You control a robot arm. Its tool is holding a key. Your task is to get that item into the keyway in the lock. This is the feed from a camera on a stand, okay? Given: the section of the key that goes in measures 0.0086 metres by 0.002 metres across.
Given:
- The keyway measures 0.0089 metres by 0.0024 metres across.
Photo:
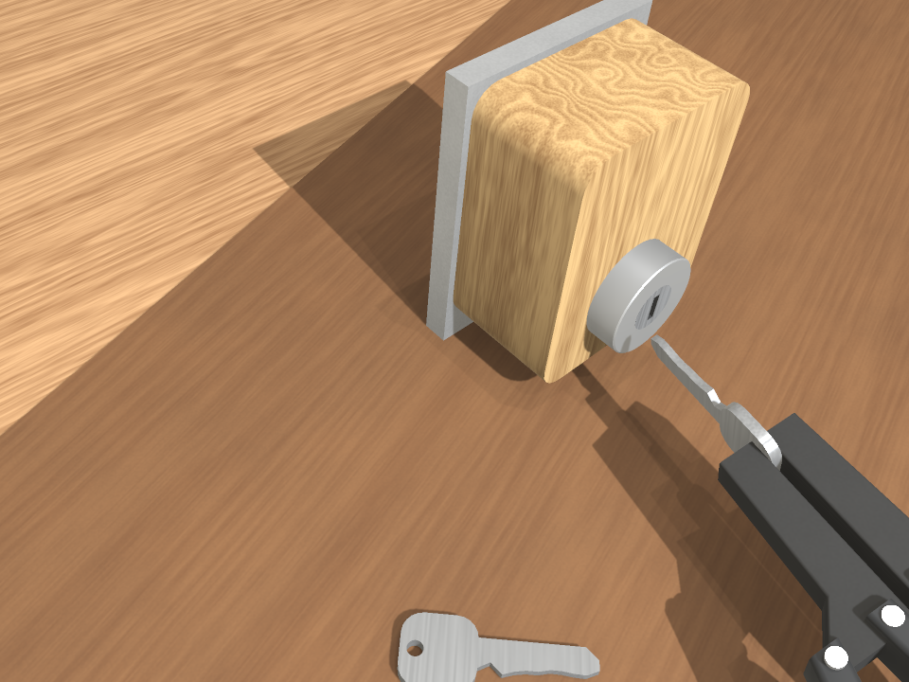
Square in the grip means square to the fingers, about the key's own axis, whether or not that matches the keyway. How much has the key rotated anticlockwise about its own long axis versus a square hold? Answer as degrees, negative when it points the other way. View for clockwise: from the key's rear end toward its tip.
0

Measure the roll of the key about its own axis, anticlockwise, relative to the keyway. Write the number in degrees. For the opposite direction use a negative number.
17

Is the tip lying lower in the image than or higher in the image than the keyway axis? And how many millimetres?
Lower, 6.6 mm

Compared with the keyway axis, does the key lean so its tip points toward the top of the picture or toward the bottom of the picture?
Up

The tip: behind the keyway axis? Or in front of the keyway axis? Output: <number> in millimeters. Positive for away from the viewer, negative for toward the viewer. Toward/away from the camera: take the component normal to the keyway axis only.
-5.8

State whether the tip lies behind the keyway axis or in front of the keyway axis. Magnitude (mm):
In front, 5.8 mm

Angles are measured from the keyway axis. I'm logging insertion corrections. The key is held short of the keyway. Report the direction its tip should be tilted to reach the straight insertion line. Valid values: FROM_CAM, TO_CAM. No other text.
TO_CAM

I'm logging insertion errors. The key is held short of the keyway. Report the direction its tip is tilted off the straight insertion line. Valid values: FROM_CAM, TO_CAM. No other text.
FROM_CAM

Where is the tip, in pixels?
(653, 339)

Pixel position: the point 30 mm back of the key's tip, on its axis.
(728, 419)

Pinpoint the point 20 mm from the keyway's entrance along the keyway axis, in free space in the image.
(711, 350)

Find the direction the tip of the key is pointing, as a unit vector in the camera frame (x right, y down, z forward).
[-0.51, -0.67, 0.54]

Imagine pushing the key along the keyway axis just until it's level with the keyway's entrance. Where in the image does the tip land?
(632, 322)
